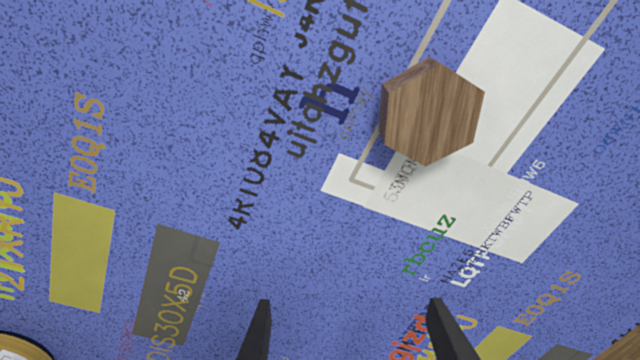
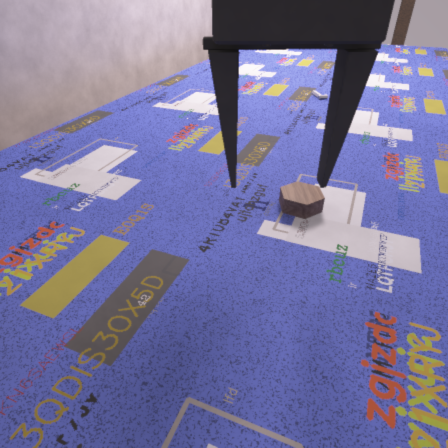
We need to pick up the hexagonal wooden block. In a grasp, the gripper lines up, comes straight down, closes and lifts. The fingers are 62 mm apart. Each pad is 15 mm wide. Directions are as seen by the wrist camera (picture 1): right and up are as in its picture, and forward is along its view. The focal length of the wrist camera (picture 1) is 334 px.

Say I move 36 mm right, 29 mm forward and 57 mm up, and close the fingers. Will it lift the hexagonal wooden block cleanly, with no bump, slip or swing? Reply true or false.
false

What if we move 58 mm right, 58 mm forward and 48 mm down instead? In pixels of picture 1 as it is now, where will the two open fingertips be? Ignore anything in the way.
[387, 355] and [495, 354]

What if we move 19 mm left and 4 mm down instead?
[221, 319] and [378, 318]

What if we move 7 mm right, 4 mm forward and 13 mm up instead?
[289, 274] and [441, 273]
